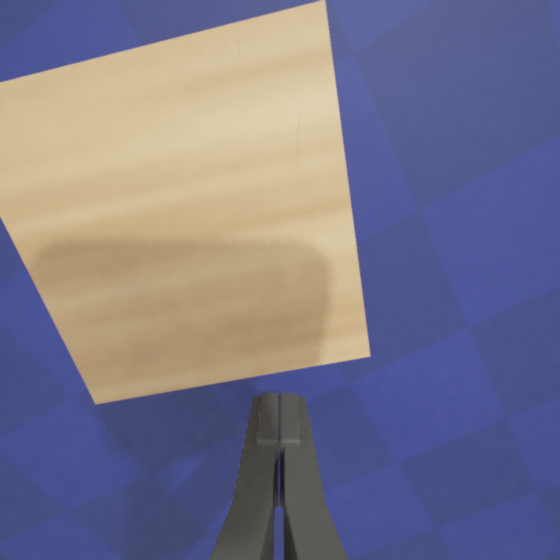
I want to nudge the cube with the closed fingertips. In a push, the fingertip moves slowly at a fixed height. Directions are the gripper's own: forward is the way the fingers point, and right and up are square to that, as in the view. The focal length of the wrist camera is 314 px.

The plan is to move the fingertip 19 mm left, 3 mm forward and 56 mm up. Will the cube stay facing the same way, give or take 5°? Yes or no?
No

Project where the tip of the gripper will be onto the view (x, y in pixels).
(201, 244)

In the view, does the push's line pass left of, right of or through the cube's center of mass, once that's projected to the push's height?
Left of it

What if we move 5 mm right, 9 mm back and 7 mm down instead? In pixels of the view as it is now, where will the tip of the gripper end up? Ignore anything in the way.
(298, 469)
